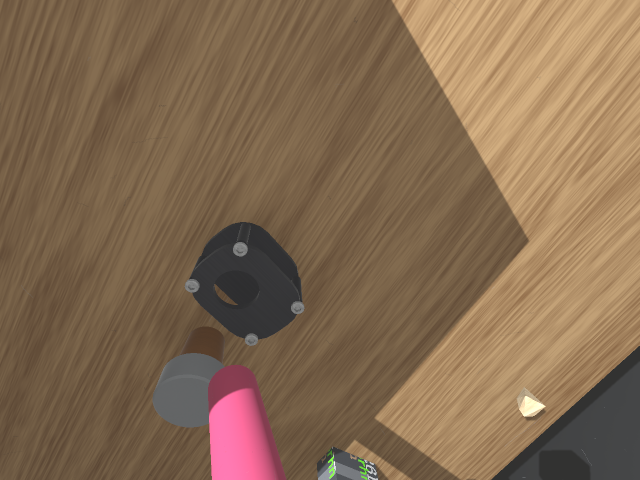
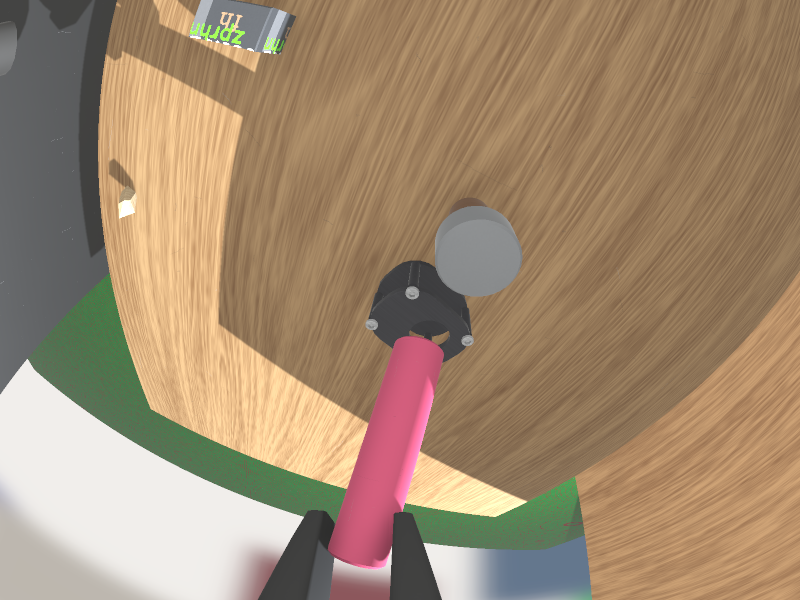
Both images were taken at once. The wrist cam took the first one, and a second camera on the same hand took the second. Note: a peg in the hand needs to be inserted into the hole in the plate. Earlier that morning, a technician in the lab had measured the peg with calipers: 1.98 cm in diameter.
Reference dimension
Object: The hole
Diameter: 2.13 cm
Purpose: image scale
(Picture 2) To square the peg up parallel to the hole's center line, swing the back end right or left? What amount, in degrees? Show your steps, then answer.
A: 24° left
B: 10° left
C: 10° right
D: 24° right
Tip at (419, 347)
50 mm back along its center line: (383, 472)
If it were straight, that would be at (410, 464)
The difference has a component of 28.7 px left
At about 3.15 px/mm, that's 28.7 / 3.15 = 9.1 mm
Its back end leans asin(9.1 / 50) = 10° that way, so its tip points right
=> C
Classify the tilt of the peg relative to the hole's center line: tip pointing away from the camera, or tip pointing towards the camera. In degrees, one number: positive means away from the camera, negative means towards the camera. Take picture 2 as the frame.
-19
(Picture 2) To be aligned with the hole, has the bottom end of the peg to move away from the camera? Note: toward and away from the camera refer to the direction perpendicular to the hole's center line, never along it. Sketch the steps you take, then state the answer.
Picture 2: tip at (419, 347), hole at (429, 336)
Picture 1: tip at (232, 386), hole at (236, 290)
Let g be the gap along the axis, d the offset away from picture 2's camera, and s the offset to the right in picture 2
s ≈ -3.9 mm
In picture 2 it looks 4.5 mm out along the axis: 0.68 g + 0.73 d + 0.01 s = 4.5
In picture 1 it looks 38.7 mm out along the axis: 0.55 g - 0.83 d + 0.09 s = 38.7
Solving: g = 33.4 mm, d = -24.9 mm
=> yes
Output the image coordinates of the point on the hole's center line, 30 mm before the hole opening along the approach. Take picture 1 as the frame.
(227, 331)
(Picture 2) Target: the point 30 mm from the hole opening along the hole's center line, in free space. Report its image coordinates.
(427, 380)
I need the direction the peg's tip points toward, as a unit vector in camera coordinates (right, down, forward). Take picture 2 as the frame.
[0.27, -0.80, 0.53]
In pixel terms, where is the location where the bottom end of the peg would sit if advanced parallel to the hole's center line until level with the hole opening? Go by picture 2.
(423, 297)
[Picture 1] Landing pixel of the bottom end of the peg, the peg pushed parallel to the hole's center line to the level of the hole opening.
(241, 333)
